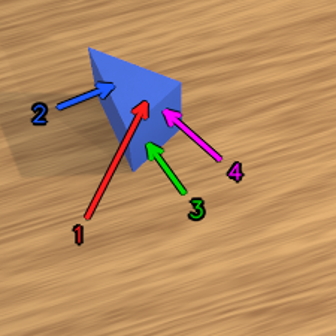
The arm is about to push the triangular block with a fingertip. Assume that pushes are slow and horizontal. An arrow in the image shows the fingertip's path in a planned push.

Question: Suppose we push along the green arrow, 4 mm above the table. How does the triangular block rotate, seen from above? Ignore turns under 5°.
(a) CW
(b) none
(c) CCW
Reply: b
